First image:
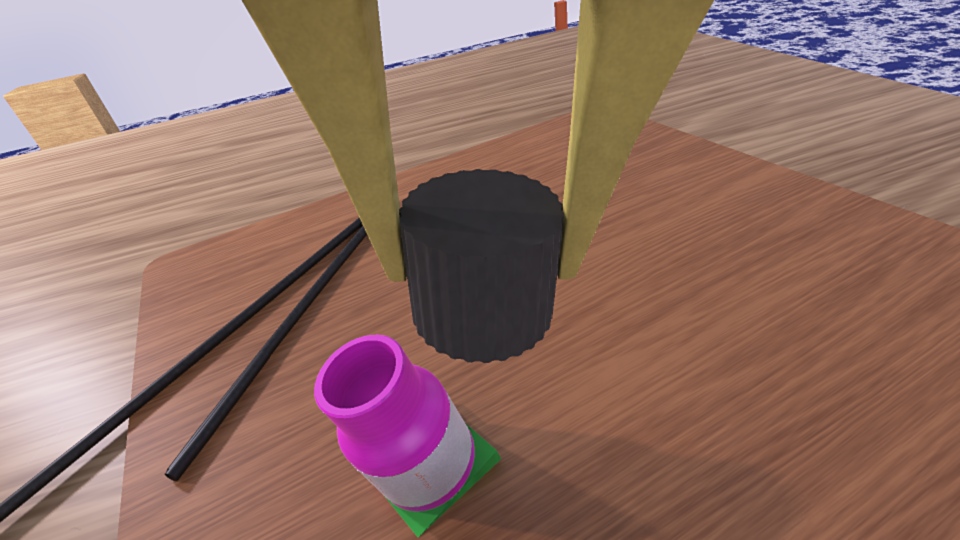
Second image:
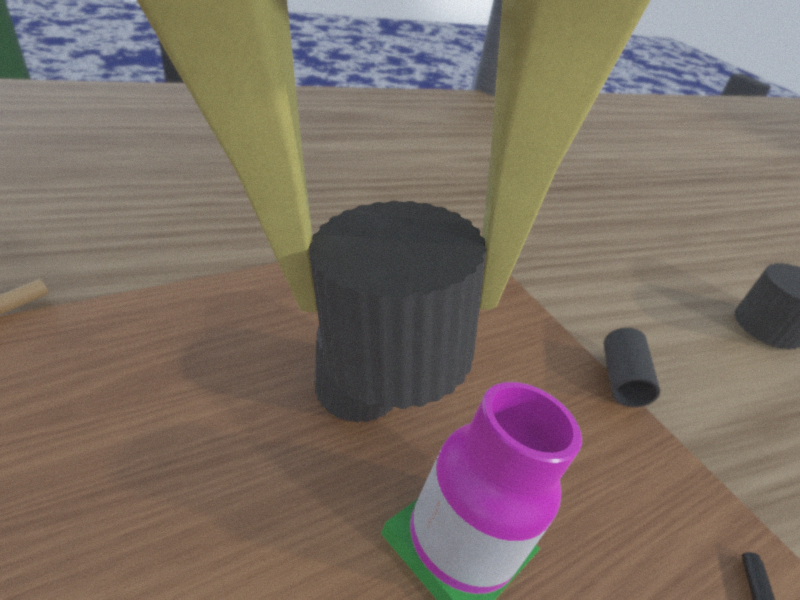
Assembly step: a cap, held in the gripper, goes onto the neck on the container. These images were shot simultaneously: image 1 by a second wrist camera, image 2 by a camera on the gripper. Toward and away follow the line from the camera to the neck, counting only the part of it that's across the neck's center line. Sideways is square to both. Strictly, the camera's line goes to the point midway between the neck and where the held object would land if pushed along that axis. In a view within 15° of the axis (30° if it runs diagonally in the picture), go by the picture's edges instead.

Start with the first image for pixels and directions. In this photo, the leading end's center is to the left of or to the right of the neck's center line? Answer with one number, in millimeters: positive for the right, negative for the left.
33.2
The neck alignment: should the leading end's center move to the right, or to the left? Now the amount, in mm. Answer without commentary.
left, 33.2 mm
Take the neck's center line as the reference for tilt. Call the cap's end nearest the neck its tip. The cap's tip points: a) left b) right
a
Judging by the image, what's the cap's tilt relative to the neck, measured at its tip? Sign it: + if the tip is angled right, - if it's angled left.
-16°
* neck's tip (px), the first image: x=358, y=372
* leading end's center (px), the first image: x=482, y=309
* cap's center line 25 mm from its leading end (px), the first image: x=481, y=217
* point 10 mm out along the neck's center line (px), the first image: x=340, y=350
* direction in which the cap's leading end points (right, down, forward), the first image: [0.00, 0.78, 0.63]
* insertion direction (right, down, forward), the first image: [0.27, 0.69, 0.67]
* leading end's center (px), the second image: x=398, y=350
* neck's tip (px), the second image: x=532, y=417
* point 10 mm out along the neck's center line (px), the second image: x=549, y=388
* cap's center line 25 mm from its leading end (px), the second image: x=397, y=253
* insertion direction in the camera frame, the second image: [-0.26, 0.80, 0.54]
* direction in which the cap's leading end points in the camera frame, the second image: [0.00, 0.78, 0.63]
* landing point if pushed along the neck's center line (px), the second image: x=383, y=394
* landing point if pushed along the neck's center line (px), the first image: x=496, y=343
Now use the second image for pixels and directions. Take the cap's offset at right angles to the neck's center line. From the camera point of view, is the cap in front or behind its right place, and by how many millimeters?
In front, 15.8 mm
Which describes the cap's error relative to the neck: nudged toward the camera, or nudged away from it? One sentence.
It's nudged toward the camera.
